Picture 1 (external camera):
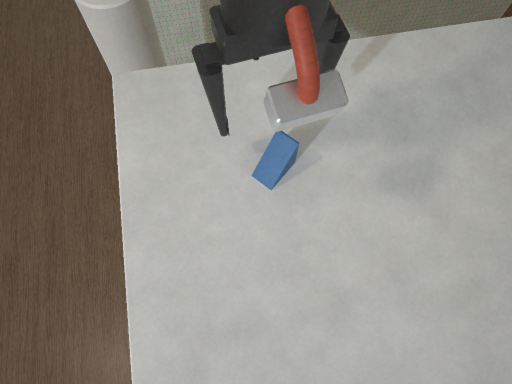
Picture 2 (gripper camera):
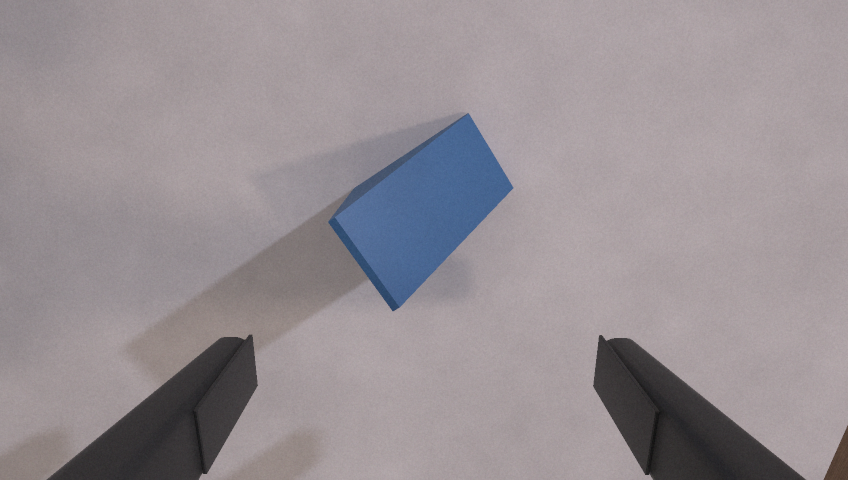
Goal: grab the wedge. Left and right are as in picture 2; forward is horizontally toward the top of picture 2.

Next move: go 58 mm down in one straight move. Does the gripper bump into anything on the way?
Yes
